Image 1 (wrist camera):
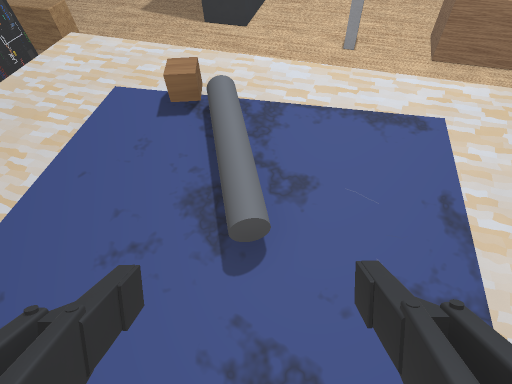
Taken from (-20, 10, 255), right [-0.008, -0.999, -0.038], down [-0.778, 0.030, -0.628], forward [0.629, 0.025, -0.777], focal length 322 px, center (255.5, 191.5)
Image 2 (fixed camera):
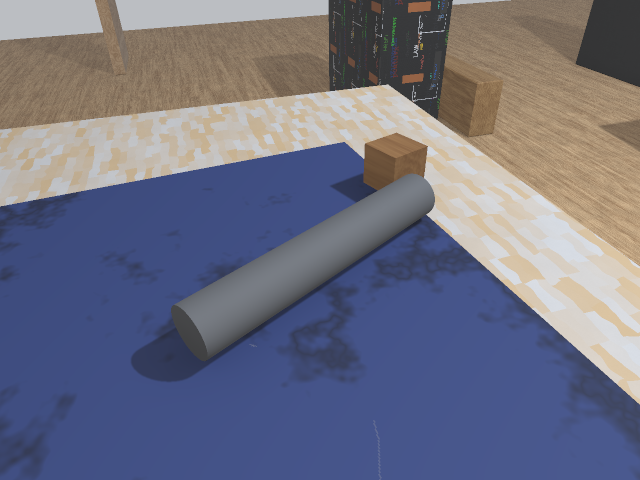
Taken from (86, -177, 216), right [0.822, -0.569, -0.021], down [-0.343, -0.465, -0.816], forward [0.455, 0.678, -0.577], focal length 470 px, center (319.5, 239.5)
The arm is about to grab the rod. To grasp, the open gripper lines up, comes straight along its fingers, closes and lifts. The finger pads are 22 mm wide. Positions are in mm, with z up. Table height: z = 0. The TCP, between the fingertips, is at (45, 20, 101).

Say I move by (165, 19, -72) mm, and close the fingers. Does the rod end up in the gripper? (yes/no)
yes
